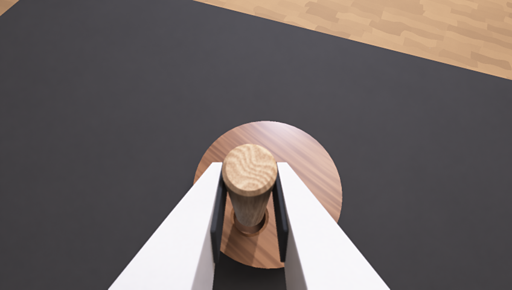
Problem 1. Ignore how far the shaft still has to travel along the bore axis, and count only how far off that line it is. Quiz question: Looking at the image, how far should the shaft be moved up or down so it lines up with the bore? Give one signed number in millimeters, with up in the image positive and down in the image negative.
-1.2 mm
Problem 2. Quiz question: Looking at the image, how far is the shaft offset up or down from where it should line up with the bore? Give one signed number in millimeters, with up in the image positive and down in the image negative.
+1.2 mm
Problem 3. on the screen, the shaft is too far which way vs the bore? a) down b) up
b
